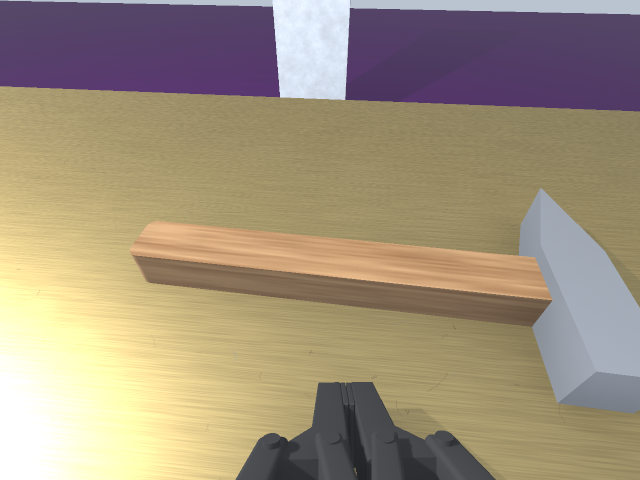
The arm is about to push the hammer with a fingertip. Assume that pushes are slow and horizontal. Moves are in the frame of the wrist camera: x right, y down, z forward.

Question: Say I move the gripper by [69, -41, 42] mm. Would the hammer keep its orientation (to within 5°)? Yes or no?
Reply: No
